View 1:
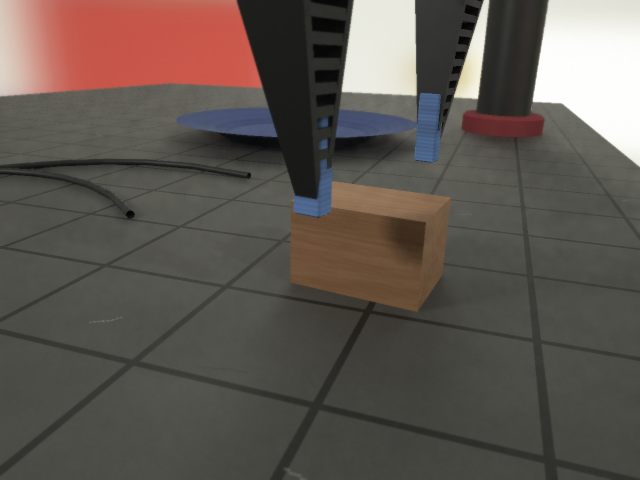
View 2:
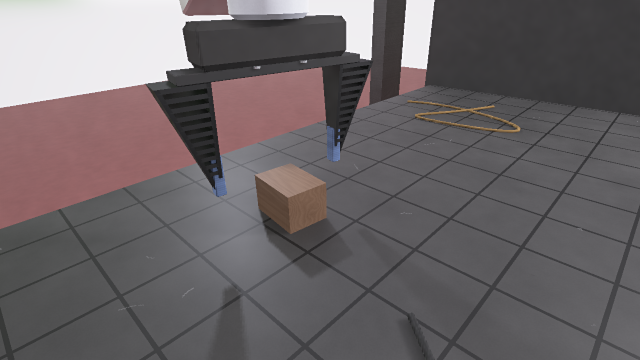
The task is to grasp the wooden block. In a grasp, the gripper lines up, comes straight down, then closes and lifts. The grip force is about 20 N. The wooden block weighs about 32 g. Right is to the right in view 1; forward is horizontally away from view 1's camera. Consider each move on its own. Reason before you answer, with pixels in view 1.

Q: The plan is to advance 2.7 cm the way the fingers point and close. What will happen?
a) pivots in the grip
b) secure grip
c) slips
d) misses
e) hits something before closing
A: Open fingertips: (316, 291) and (417, 220)
Their height above the table: 1.0 cm
Way in: clear.
The fingers overlap it by 2.2 cm from their tips.
Width at the pads: 3.5 cm
Once gripped, the pads press on it head-on.
Weight: about 32 g
Center of mass: (370, 240), 0.1 cm horizontally from the middle of where it's gripped
The pads can hold that.
Answer: b

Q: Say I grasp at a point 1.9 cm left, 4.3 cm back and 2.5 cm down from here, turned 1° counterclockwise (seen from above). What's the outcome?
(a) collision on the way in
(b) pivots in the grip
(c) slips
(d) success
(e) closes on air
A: Open fingertips: (238, 361) and (386, 248)
Their height above the table: 1.2 cm
Way in: a finger hits the wooden block at (380, 195).
Answer: a

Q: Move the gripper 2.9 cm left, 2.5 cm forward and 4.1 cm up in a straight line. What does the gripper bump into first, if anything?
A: Path of the gripper's tip: (381, 181) to (306, 61)
Height above the table: 3.7 cm to 7.8 cm
Nothing is in the way.
Answer: Nothing

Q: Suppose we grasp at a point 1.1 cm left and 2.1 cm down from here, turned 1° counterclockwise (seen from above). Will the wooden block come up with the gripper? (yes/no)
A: Open fingertips: (284, 273) and (393, 206)
Their height above the table: 1.6 cm
Way in: clear.
The fingers overlap it by 1.6 cm from their tips.
Width at the pads: 3.5 cm
Once gripped, the pads press on it head-on.
Weight: about 32 g
Center of mass: (370, 240), 1.0 cm horizontally from the middle of where it's gripped
The pads can hold that.
Answer: yes

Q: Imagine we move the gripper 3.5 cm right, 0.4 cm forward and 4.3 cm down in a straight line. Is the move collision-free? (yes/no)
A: Path of the gripper's tip: (381, 181) to (458, 283)
Height above the table: 3.7 cm to -0.6 cm
After 4.9 cm, a finger hits the table at (399, 315).
Answer: no
